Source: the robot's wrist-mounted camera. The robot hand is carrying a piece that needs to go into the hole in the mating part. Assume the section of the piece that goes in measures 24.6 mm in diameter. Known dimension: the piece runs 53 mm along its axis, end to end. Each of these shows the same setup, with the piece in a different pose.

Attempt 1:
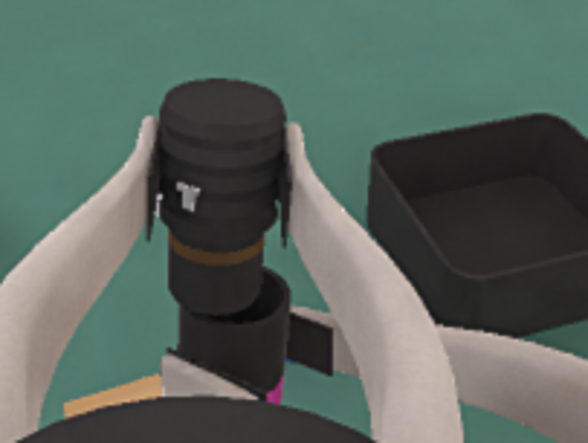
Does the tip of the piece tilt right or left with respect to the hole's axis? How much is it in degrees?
0°
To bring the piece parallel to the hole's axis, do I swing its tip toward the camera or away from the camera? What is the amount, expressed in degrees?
0°
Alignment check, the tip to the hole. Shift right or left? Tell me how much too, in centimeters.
0.57 cm right
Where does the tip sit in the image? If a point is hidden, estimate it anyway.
(214, 286)
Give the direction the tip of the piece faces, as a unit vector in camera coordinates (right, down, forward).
[-0.07, 0.91, 0.40]

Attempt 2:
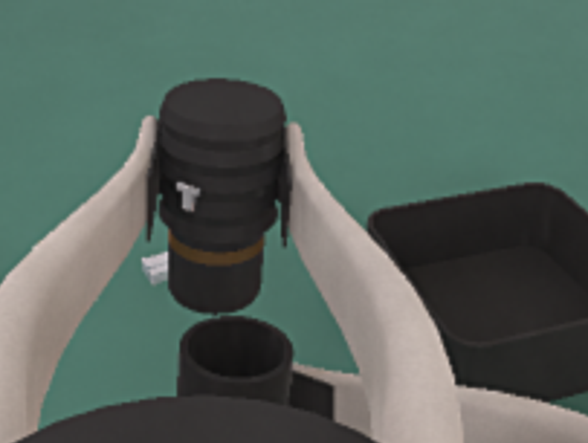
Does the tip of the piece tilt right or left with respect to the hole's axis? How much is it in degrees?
1° right
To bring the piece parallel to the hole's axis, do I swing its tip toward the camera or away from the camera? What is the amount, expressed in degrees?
6° toward
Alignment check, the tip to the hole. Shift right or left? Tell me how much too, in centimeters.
0.72 cm right
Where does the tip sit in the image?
(214, 286)
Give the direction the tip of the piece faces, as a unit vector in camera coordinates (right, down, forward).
[-0.07, 0.91, 0.40]

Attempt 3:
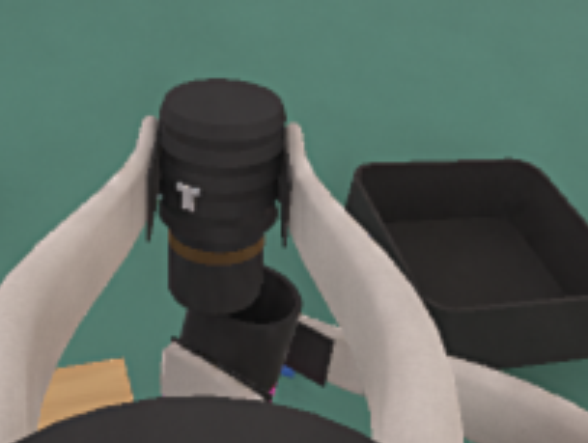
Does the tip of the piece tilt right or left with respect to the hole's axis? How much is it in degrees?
10° right
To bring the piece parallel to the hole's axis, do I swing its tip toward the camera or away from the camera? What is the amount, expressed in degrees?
1° toward
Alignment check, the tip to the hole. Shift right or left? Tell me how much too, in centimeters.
0.93 cm right
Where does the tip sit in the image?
(214, 286)
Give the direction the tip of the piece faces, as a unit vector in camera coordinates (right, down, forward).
[-0.07, 0.91, 0.40]

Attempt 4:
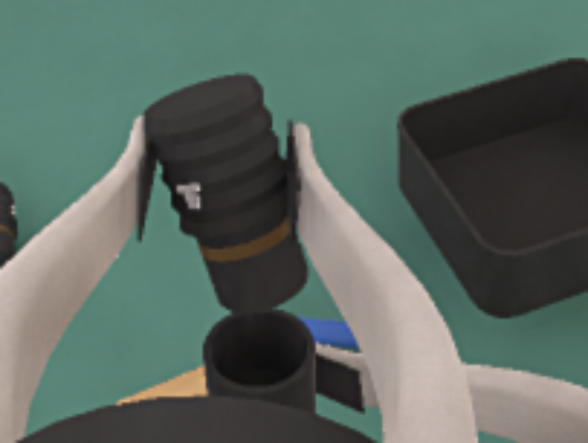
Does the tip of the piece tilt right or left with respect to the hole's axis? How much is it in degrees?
14° right
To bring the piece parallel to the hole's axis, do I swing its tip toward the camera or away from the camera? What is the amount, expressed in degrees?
15° away
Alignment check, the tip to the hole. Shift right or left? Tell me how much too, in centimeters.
0.24 cm left
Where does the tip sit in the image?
(264, 287)
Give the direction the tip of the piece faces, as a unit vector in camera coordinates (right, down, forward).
[0.29, 0.92, 0.28]

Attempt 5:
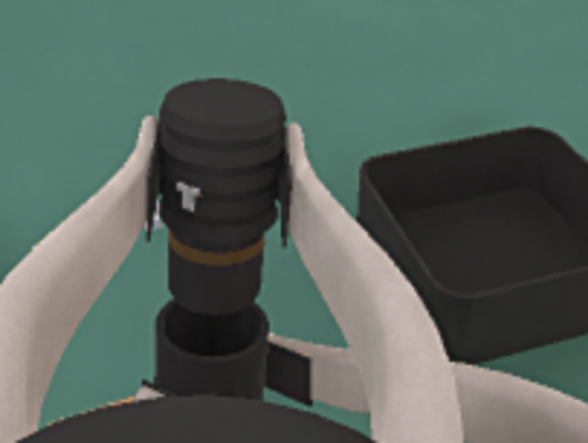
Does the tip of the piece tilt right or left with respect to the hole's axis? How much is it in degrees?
0°
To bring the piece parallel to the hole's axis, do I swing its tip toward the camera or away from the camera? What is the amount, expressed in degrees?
0°
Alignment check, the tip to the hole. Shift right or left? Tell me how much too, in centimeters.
0.00 cm
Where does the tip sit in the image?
(214, 286)
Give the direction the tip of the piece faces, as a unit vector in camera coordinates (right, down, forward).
[-0.07, 0.91, 0.40]

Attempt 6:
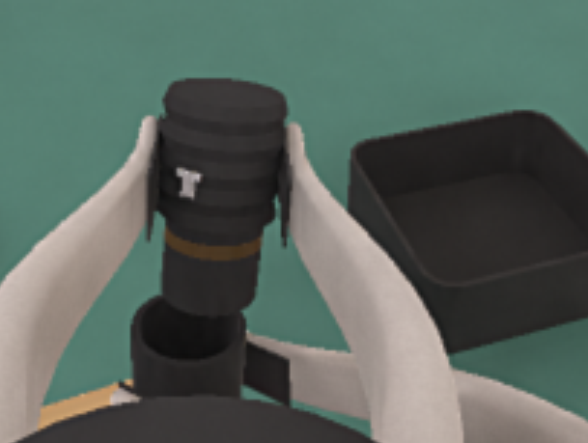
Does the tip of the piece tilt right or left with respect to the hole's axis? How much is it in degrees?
3° left
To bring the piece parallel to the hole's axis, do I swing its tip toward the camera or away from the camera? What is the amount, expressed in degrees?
11° away
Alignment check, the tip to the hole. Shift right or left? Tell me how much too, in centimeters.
0.45 cm left
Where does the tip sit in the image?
(208, 293)
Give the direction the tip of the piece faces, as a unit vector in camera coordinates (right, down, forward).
[-0.11, 0.96, 0.26]

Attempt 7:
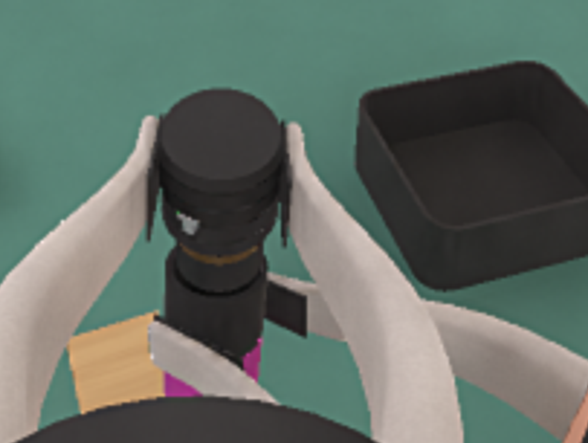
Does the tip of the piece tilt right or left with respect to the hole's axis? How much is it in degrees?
1° right
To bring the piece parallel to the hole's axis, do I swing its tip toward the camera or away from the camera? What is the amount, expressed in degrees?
17° toward
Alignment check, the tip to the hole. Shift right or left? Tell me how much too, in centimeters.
0.06 cm left
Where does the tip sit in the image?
(219, 255)
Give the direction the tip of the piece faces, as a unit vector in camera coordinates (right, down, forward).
[-0.06, 0.67, 0.74]

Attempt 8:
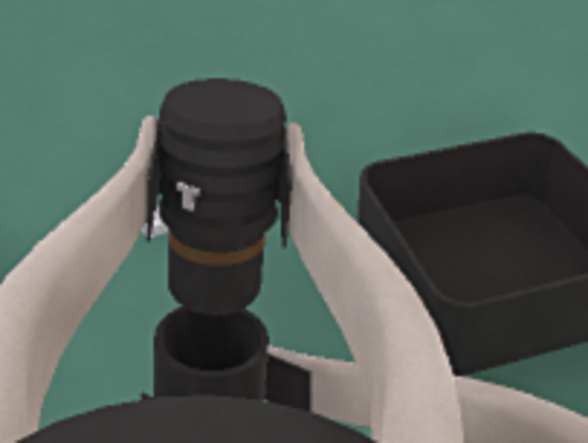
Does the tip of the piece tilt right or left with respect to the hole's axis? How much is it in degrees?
0°
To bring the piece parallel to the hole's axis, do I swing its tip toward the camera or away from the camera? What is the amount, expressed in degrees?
0°
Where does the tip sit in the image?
(214, 286)
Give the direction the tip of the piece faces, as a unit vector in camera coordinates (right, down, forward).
[-0.07, 0.91, 0.40]
